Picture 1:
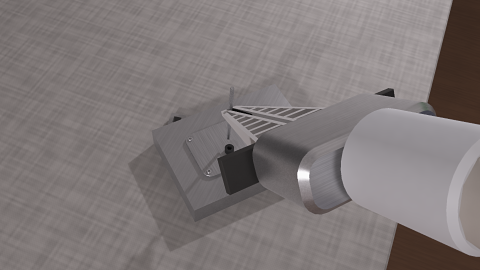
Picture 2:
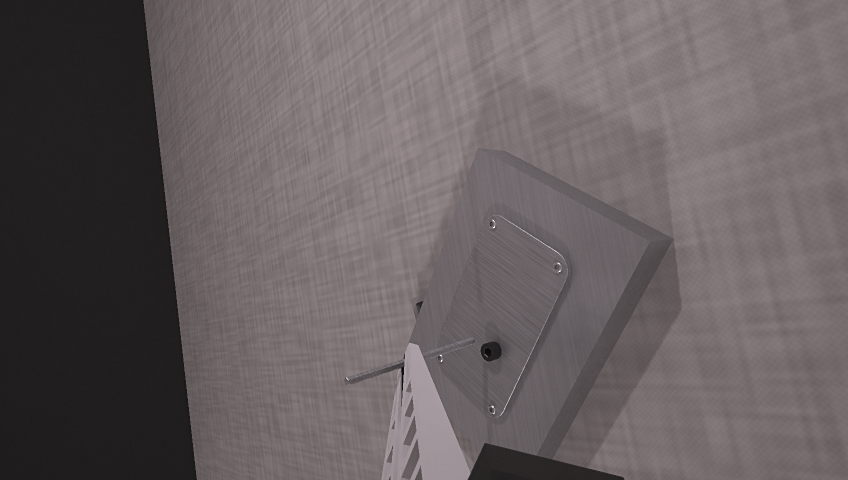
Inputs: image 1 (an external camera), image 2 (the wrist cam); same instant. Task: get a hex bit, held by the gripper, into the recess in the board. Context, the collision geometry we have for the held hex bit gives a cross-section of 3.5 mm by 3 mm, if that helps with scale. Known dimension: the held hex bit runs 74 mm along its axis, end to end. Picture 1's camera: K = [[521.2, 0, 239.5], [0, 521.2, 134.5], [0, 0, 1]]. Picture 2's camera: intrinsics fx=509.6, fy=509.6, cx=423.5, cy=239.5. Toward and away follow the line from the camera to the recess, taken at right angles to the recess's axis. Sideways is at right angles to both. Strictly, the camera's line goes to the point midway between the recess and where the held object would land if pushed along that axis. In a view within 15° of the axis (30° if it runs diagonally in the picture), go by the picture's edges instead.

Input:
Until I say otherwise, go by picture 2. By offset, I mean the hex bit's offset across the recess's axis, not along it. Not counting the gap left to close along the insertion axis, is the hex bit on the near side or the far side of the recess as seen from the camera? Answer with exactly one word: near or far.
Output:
far

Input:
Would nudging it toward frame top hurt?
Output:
Yes

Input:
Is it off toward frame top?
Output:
Yes

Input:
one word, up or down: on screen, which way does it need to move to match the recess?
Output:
down

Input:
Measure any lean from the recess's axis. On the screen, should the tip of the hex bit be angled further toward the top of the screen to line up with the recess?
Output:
No

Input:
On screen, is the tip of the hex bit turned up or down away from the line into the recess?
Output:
up

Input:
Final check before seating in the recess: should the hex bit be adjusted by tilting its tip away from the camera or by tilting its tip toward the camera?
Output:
It should be adjusted by tilting its tip 2° toward the camera.

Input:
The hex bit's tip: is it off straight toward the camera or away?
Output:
Away, by 2°.

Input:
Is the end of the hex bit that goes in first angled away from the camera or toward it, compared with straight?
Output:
away
